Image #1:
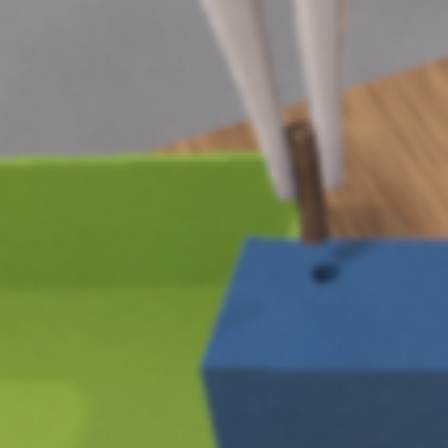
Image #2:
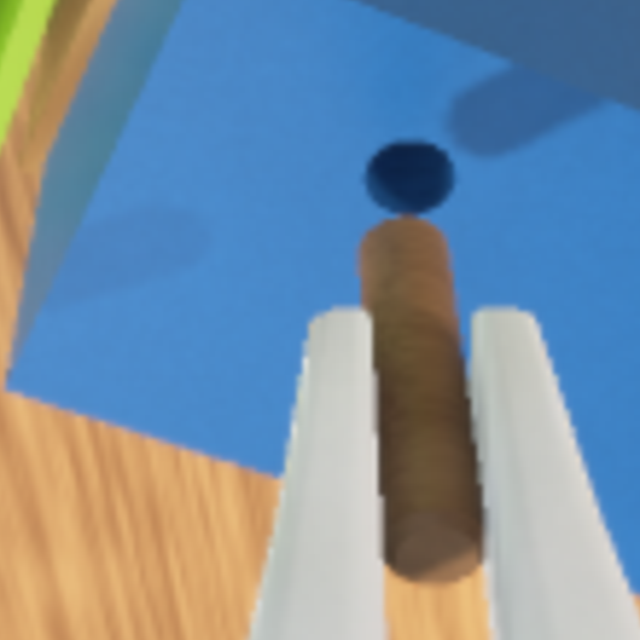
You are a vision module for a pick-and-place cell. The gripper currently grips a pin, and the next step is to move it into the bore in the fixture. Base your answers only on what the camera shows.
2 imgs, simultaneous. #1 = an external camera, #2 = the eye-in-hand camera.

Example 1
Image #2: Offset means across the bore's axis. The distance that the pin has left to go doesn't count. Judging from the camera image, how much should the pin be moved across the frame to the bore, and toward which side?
1 mm toward the right

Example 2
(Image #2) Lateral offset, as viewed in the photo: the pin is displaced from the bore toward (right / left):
Left

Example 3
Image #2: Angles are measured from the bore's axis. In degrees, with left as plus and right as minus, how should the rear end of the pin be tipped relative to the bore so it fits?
+2°

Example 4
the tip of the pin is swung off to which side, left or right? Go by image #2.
left

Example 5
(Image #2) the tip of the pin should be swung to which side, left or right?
right
